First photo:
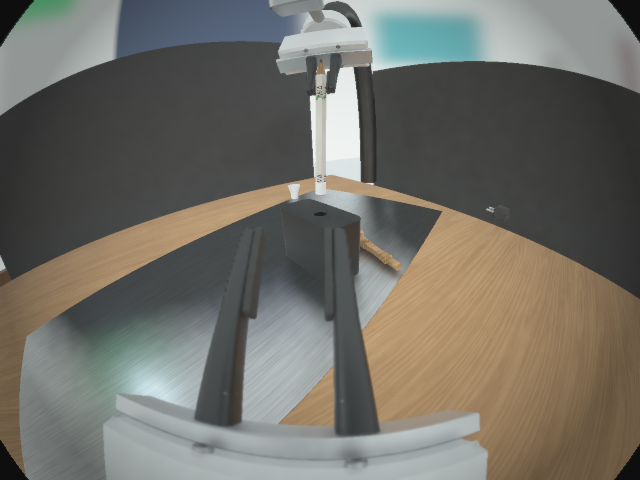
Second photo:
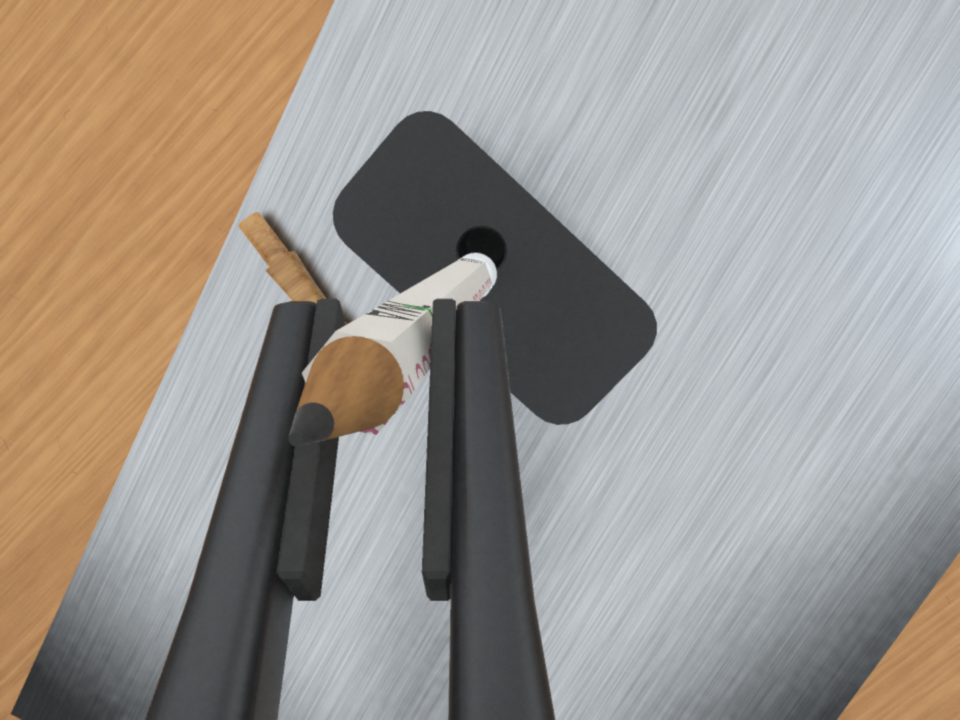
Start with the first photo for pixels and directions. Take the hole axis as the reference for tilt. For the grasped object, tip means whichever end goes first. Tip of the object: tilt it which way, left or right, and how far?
3° to the right

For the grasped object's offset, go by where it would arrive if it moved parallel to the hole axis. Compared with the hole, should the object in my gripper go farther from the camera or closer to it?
It should go closer to the camera.

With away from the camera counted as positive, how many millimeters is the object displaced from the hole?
4.2 mm

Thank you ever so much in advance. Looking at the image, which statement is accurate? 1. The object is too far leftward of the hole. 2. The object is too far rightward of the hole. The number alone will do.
2

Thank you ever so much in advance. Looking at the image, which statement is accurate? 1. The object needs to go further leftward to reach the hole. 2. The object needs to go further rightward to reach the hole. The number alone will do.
1

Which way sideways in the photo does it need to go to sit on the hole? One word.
left
